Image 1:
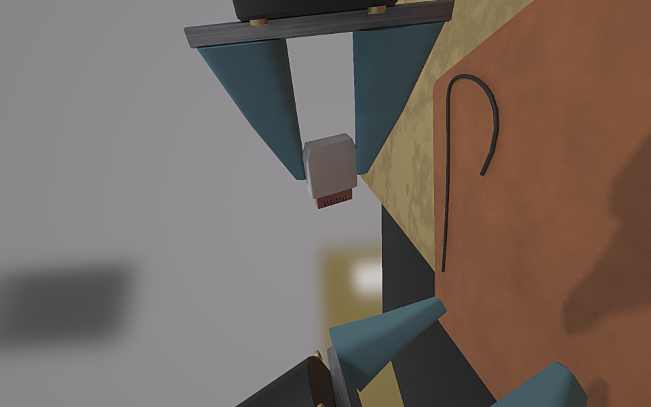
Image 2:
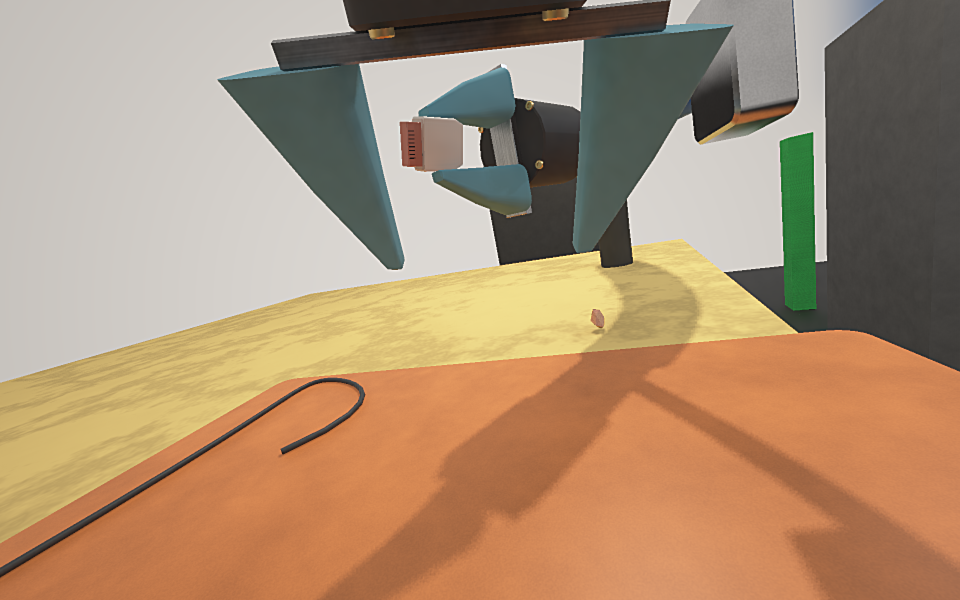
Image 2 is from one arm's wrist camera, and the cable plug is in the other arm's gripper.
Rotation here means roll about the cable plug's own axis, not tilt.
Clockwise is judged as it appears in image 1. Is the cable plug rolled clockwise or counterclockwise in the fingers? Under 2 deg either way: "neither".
counterclockwise
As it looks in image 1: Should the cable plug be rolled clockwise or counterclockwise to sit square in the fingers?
clockwise
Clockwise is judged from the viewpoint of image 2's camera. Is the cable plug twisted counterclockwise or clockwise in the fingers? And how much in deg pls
18 deg clockwise
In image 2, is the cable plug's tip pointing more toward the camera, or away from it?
toward
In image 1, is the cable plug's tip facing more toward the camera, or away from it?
away
